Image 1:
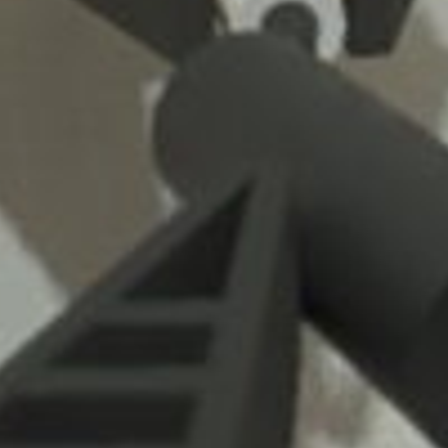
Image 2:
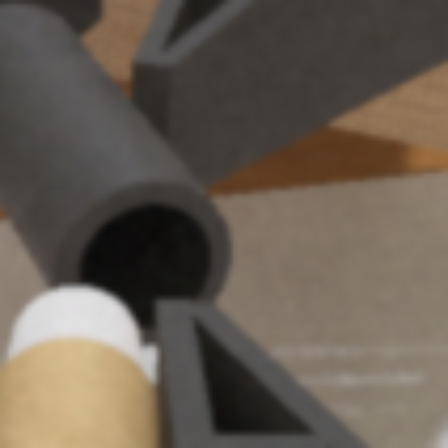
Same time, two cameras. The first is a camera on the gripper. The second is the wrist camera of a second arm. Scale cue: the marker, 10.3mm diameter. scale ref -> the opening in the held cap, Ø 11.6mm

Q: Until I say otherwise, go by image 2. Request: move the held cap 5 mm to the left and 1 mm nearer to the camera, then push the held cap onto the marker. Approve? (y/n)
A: No. Swing the held cap's back end 17 deg to the right and 3 deg further from the camera, pivoting on its leading end. Then make that move, and push it straight on.
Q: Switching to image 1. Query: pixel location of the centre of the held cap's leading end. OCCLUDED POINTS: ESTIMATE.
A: [244, 124]
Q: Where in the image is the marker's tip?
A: [298, 55]
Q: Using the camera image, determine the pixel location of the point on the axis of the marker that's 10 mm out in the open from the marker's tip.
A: [311, 101]
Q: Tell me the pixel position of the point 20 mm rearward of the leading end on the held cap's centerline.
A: [352, 213]
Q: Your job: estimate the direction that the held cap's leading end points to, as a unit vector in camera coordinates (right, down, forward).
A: [-0.47, -0.33, 0.82]
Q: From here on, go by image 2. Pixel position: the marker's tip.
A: [77, 307]
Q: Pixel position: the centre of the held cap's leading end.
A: [145, 267]
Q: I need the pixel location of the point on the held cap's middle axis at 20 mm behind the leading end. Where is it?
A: [78, 171]
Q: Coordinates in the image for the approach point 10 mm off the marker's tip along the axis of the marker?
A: [80, 255]
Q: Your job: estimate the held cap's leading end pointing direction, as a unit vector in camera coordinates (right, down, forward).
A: [0.27, 0.44, -0.86]
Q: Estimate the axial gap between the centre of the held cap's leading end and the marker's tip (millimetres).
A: 11
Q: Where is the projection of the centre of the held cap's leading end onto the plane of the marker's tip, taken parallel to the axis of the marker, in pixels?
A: [146, 325]
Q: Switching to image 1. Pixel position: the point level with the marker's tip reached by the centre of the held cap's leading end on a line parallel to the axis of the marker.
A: [233, 74]
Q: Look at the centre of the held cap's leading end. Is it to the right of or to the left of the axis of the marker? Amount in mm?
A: 5 mm left
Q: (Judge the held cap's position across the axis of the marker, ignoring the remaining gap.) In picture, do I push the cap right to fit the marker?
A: Yes
